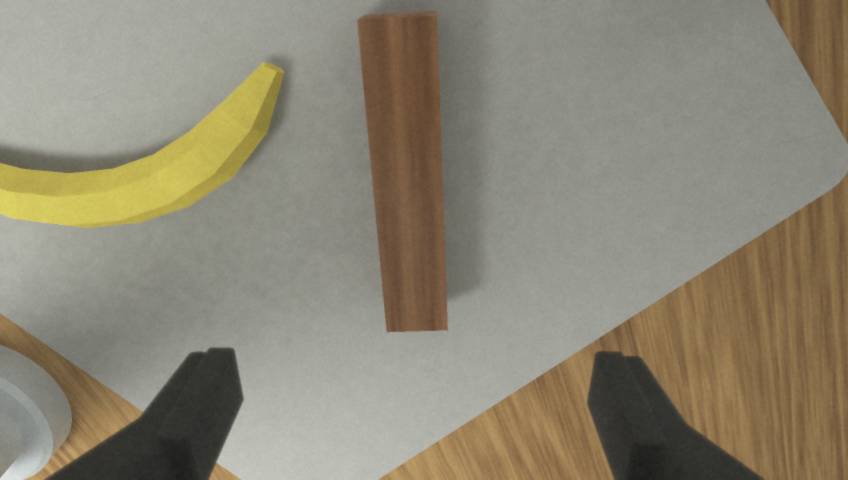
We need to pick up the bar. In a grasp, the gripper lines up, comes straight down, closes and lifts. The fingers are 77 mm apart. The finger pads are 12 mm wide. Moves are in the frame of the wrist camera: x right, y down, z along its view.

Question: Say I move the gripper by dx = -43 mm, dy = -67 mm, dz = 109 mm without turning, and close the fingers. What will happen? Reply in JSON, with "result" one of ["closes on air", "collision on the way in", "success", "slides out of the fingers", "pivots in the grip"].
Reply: {"result": "collision on the way in"}

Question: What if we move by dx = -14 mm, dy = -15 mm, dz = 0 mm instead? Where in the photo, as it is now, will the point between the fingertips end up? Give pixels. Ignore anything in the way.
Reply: (349, 305)

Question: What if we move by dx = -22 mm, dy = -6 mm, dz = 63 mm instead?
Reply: (350, 312)

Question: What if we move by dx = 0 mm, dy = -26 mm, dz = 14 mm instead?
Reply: (415, 255)

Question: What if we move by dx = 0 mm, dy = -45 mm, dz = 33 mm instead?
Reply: (416, 186)

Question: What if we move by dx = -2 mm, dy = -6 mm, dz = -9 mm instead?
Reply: (403, 355)

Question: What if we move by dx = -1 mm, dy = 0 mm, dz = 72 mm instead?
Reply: (414, 325)

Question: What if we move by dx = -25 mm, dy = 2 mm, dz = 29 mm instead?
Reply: (323, 357)
